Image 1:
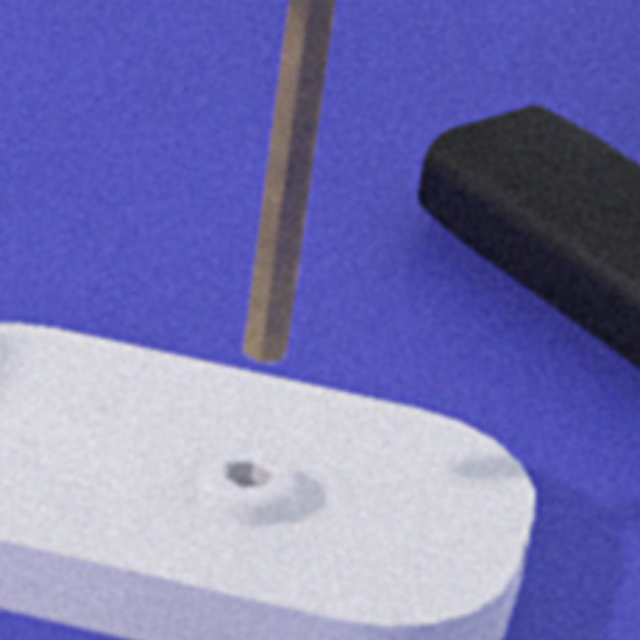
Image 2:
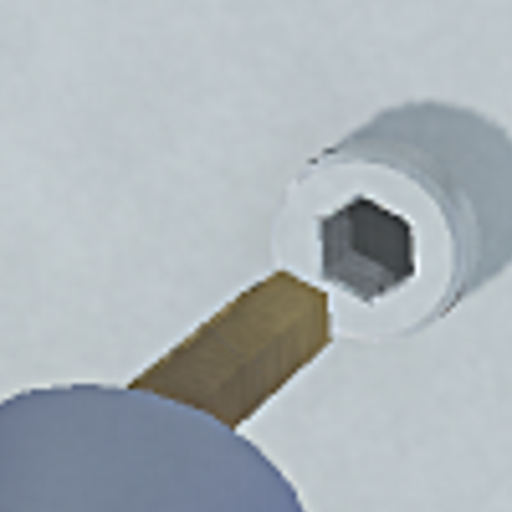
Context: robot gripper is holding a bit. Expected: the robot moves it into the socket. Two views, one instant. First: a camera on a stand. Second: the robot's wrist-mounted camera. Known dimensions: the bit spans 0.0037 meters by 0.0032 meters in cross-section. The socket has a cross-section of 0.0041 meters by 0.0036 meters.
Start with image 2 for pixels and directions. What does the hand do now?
It's lined up and straight, so push it straight in.
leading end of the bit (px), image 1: (265, 353)
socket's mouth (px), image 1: (248, 472)
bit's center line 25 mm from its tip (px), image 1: (304, 65)
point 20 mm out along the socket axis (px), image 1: (277, 255)
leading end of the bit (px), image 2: (288, 315)
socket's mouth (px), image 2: (365, 248)
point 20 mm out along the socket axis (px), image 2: (216, 374)
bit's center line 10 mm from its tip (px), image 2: (208, 384)
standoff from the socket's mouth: 11.2 mm
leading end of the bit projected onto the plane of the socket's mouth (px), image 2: (367, 249)
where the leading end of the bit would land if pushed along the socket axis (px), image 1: (248, 473)
